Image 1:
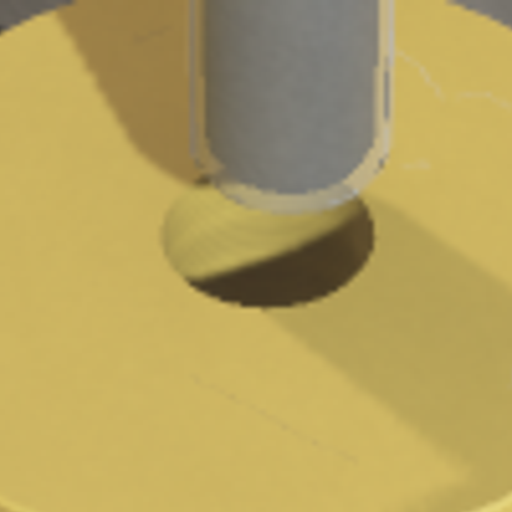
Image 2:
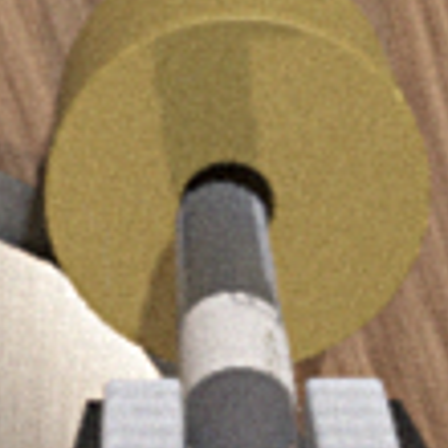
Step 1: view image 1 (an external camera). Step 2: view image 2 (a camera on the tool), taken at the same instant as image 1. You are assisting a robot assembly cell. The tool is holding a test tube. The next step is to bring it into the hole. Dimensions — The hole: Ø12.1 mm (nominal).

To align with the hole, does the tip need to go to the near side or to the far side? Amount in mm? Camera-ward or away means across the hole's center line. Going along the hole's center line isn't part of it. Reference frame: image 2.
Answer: far side, 0.5 mm
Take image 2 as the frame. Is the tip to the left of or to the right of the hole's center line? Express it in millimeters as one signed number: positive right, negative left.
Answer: -1.2
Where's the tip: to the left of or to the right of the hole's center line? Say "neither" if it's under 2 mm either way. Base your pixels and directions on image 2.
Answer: neither
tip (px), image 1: (289, 152)
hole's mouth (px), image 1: (268, 234)
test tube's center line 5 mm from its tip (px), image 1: (290, 83)
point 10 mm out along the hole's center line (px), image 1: (268, 98)
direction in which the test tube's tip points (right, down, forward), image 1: [0.03, 0.61, 0.79]
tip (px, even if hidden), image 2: (219, 222)
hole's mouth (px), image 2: (227, 205)
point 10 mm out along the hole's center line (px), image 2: (231, 241)
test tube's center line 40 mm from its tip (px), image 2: (237, 401)
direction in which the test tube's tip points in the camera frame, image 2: [0.00, -0.27, 0.96]
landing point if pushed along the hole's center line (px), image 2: (217, 203)
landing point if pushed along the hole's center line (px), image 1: (289, 229)
